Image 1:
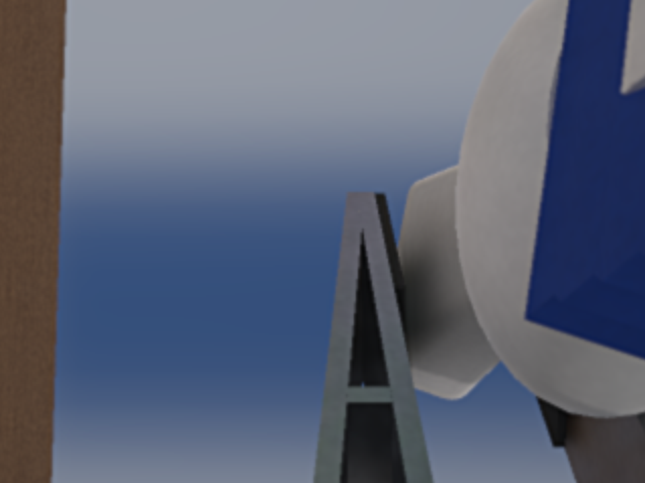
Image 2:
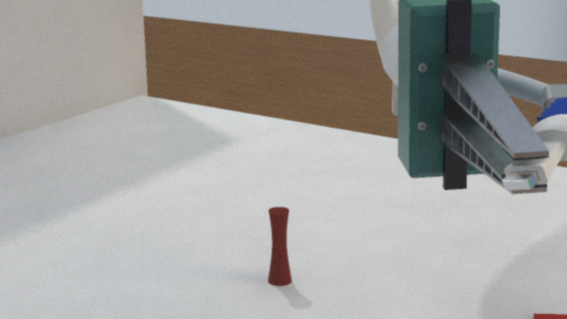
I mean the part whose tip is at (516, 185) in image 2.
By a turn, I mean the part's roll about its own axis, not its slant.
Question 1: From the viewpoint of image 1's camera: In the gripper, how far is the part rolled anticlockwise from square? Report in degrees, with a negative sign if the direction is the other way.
-15.7
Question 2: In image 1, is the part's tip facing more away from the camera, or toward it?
Away
